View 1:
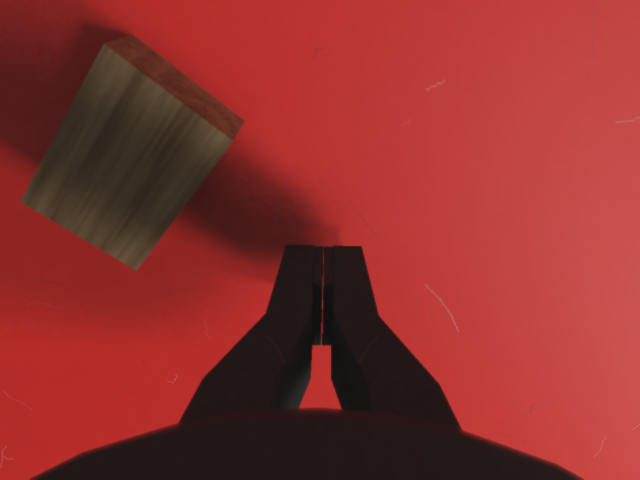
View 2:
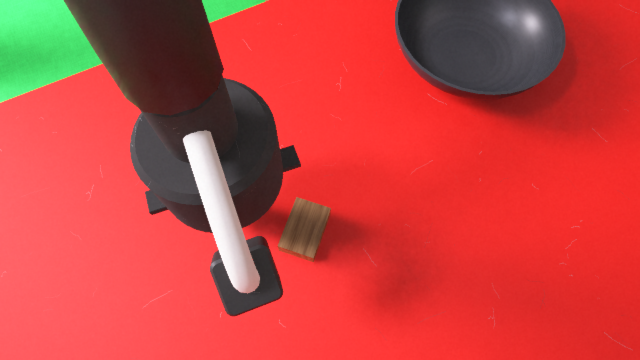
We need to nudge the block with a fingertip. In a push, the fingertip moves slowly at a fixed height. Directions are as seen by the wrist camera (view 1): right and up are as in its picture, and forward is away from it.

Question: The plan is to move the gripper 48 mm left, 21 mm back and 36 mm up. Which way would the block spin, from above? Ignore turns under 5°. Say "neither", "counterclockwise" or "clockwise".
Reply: counterclockwise

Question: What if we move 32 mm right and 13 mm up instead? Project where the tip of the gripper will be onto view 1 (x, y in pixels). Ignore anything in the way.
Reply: [437, 229]

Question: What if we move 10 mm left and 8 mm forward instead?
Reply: [288, 274]

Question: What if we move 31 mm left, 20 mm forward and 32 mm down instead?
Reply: [227, 368]

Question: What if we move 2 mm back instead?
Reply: [323, 276]

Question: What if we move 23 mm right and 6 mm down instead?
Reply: [404, 297]

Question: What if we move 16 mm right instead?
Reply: [381, 276]
